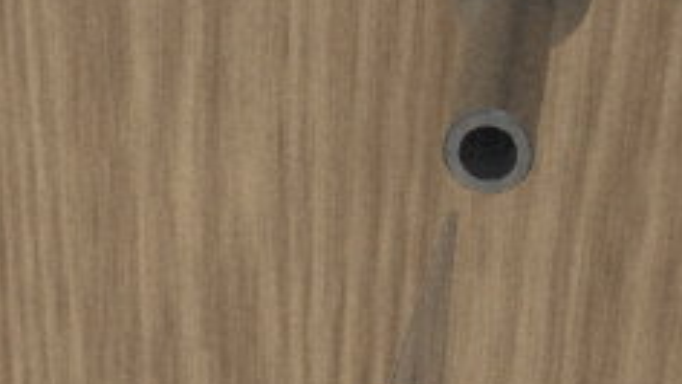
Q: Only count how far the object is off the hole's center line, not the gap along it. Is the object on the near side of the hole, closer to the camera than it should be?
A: No
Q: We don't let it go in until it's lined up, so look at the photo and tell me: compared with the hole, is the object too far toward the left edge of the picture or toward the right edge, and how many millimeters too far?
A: Toward the left edge, 2 mm
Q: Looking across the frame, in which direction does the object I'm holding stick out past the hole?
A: To the left.
